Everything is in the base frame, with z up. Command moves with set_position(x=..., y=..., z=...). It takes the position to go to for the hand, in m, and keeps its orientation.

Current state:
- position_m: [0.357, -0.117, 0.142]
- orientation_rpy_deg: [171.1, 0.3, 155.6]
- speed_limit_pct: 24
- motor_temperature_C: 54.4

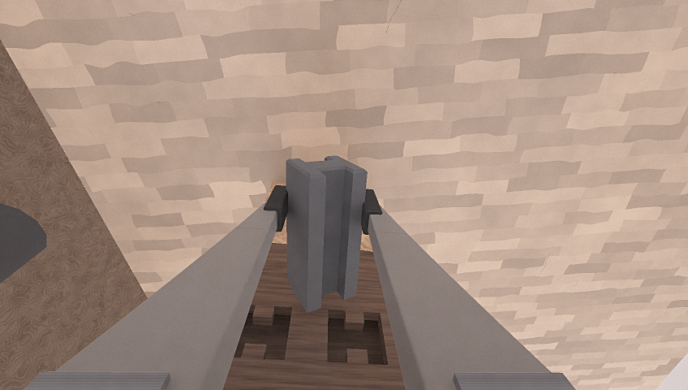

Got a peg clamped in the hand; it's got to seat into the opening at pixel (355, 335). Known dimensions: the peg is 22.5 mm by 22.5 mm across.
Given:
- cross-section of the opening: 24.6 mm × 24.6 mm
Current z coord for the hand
0.142 m

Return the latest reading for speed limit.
24%
